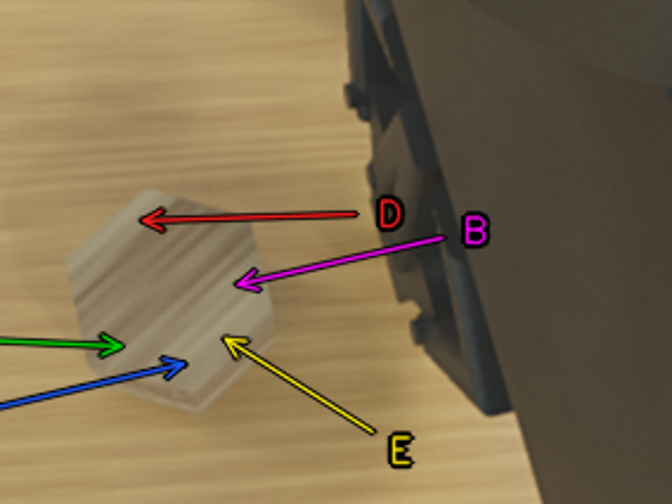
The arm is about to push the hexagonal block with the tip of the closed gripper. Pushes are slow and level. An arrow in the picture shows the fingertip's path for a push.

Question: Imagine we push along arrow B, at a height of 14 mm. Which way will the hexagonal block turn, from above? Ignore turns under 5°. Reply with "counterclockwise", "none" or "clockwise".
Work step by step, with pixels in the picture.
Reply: The push goes from [442, 237] to [238, 284].
In the picture, it goes mostly left.
The center of mass is at [173, 305]. Projected to the push's height, it's at [172, 300].
The push's line passes through the center of mass.
Pushing left, through the center of mass, slides it with almost no turn.
Answer: none
